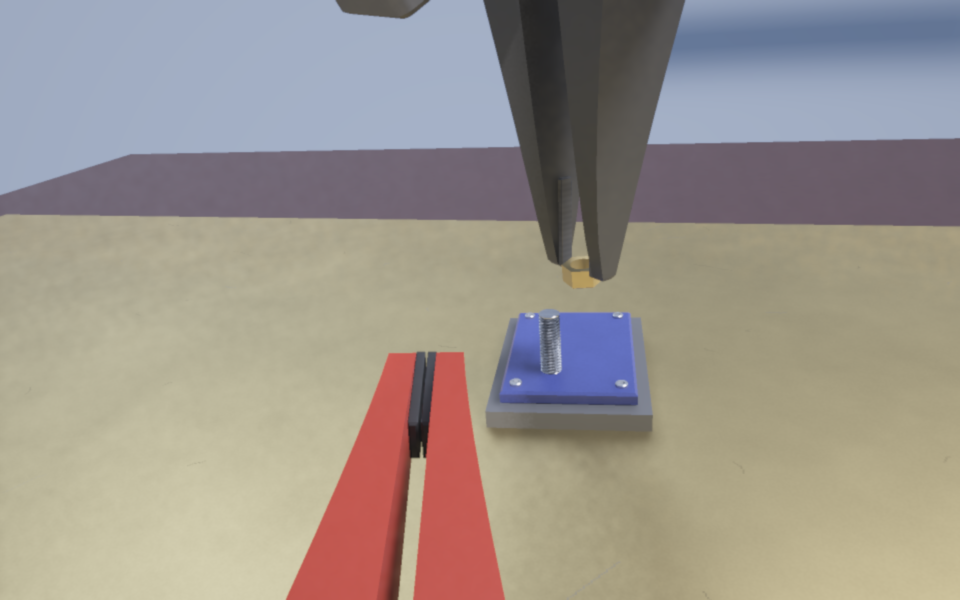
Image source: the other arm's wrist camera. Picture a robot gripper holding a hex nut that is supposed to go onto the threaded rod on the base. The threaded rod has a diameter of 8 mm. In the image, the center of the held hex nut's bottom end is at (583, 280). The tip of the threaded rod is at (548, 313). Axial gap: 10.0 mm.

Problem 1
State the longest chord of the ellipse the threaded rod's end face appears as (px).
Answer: 21 px
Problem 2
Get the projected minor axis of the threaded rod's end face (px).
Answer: 9 px
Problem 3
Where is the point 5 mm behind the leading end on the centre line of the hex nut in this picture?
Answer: (582, 268)
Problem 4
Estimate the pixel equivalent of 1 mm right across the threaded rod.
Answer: 2.7
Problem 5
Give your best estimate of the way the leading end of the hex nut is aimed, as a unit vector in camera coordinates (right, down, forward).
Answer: [0.13, 0.88, 0.46]
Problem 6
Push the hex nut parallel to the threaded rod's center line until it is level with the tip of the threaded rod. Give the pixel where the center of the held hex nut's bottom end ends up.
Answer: (583, 305)
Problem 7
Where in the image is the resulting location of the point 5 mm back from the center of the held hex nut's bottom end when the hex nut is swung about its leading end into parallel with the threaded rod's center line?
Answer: (582, 267)
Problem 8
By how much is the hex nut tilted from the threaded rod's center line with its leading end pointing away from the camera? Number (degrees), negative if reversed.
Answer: 4
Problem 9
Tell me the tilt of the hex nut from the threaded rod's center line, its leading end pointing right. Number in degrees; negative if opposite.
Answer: 2
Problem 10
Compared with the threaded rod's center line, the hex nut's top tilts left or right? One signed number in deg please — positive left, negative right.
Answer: 2
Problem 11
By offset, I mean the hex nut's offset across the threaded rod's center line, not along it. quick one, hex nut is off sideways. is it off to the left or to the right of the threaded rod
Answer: to the right
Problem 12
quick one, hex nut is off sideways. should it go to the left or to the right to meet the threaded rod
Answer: to the left
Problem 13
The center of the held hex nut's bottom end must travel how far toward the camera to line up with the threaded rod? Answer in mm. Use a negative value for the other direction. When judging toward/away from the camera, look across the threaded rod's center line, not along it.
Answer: 6
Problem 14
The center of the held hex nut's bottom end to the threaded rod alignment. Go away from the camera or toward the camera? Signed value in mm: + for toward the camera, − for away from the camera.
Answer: 6
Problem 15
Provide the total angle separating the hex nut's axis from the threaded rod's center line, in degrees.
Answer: 5°
